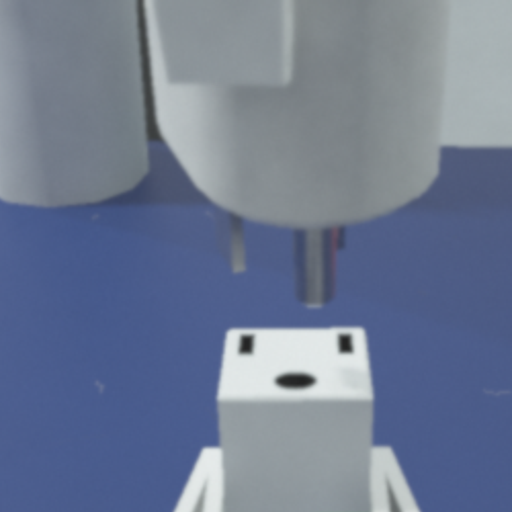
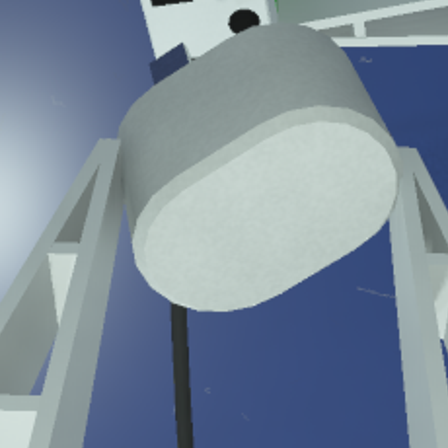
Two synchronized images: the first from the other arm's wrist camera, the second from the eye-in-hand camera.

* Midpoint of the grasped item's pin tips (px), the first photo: [296, 271]
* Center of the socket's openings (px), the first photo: [295, 360]
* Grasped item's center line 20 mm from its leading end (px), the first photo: [293, 108]
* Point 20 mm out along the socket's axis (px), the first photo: [293, 202]
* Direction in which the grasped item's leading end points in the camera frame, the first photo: [0.01, 0.74, 0.68]
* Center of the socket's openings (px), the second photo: [209, 27]
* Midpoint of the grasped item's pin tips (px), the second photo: [217, 65]
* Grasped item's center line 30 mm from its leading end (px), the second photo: [256, 177]
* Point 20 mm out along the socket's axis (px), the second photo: [204, 96]
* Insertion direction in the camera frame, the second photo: [0.00, -0.62, 0.79]
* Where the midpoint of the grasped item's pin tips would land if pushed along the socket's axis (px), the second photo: [220, 25]
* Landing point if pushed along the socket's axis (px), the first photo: [297, 366]
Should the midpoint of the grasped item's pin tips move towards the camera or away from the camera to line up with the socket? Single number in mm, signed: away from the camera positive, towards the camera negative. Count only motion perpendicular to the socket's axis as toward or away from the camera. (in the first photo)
+2
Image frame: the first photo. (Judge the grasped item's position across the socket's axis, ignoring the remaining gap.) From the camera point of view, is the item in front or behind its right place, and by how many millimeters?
In front, 2 mm
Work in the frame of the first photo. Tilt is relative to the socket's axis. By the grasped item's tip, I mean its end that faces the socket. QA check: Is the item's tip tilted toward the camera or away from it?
The tip is tilted 12° away from the camera.
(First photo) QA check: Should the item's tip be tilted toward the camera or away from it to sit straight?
The tip should be tilted 12° toward the camera.
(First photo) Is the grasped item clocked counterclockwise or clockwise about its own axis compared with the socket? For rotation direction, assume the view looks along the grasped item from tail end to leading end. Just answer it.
Counterclockwise
